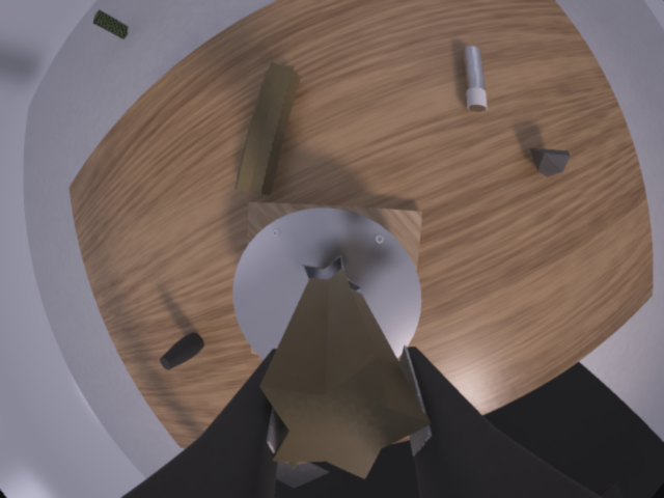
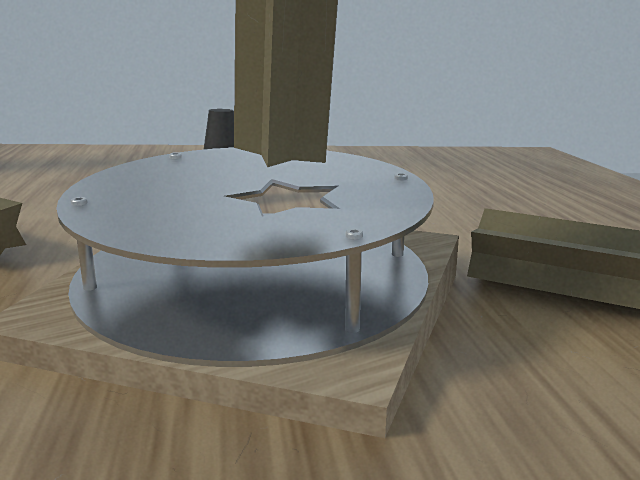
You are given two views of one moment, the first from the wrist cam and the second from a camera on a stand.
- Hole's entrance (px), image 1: (328, 286)
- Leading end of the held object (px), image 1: (333, 294)
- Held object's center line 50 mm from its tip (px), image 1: (335, 321)
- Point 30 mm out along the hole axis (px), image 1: (323, 301)
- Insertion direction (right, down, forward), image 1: [0.10, -0.12, 0.99]
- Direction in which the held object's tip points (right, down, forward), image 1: [0.00, -0.02, 1.00]
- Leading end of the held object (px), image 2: (283, 150)
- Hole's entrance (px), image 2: (287, 196)
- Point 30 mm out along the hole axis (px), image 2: (286, 116)
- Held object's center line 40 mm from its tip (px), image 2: (289, 36)
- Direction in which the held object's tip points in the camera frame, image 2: [-0.07, 0.88, 0.47]
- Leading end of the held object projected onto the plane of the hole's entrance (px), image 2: (284, 200)
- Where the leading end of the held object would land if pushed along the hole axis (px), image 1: (335, 285)
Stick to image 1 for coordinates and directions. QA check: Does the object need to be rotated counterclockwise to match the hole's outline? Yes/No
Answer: No
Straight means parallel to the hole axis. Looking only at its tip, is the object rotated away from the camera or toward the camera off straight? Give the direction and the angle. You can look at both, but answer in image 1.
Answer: Away from the camera, 7°
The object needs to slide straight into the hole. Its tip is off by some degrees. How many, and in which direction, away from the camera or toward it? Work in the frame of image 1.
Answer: 7 degrees, away from the camera.
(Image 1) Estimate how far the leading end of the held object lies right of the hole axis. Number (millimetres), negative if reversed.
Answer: +5
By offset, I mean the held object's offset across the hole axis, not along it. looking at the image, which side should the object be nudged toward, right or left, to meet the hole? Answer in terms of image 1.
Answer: left
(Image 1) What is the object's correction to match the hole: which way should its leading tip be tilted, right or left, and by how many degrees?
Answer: Right, 4 degrees
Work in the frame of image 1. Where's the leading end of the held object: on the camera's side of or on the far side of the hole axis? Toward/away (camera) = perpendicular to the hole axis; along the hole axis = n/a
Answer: Camera's side
